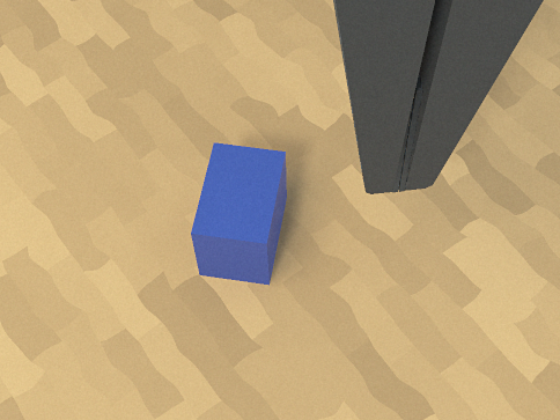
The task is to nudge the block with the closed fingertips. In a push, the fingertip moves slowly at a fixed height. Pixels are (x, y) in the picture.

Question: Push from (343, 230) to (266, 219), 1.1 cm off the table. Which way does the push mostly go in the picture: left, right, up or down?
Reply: left

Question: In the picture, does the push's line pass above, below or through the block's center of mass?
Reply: Through it

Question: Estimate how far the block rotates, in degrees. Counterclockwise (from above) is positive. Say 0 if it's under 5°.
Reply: 0
